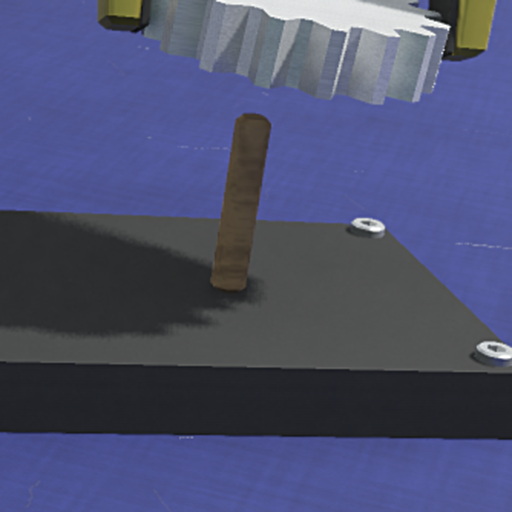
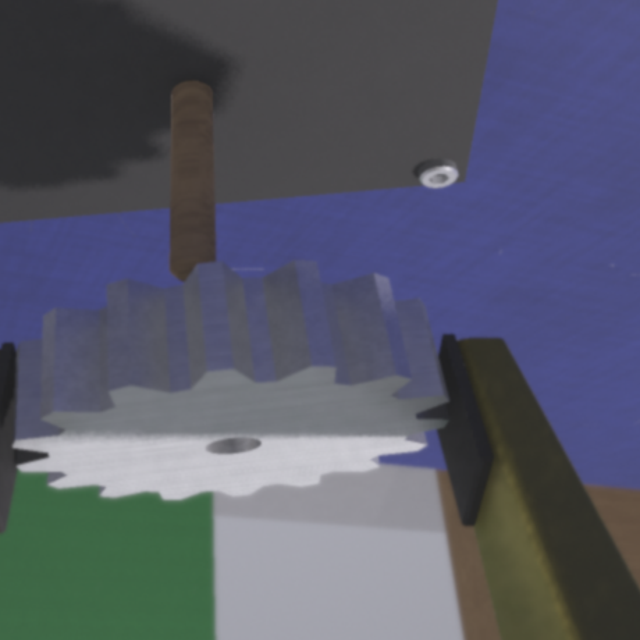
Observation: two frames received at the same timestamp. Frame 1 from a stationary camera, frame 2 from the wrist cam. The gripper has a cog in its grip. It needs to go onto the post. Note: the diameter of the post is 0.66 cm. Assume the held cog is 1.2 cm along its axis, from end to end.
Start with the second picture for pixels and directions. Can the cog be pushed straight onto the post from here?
Not yet. Tilt the cog's back end 4° left, pivoting on its leading end. Move the cog 4 mm left. Then push it straight on.
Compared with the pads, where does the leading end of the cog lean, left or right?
Left
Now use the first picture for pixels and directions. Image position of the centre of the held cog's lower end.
(285, 56)
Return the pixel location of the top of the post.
(254, 116)
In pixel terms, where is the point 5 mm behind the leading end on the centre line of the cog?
(292, 29)
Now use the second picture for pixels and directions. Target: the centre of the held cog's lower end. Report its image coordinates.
(223, 354)
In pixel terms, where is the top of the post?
(193, 276)
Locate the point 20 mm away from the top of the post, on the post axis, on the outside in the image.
(193, 424)
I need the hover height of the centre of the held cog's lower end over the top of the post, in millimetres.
11
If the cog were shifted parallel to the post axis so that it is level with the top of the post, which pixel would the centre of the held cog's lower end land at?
(221, 275)
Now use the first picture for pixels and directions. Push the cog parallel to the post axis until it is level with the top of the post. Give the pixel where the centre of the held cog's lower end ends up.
(275, 118)
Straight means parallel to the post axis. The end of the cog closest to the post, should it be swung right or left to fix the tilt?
It should be swung right.
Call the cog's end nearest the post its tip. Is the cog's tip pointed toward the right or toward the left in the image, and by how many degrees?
Toward the left, 4°
